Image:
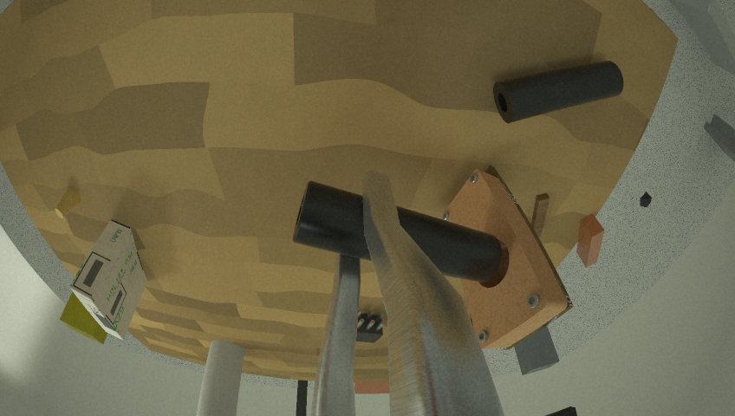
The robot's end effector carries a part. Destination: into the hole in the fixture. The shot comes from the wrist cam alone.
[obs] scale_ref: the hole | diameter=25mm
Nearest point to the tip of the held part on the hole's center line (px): (484, 261)
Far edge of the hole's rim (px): (476, 259)
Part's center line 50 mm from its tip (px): (395, 236)
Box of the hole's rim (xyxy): [475, 239, 509, 287]
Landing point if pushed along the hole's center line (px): (491, 259)
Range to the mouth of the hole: 14.5 cm
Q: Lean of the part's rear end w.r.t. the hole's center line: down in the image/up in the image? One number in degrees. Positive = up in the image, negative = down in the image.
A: 0
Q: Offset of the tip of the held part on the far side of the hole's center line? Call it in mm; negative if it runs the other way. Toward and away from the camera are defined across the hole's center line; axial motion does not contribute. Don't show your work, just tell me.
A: 1
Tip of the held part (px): (484, 257)
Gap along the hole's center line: 5 mm
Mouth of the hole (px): (491, 263)
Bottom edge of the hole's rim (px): (485, 287)
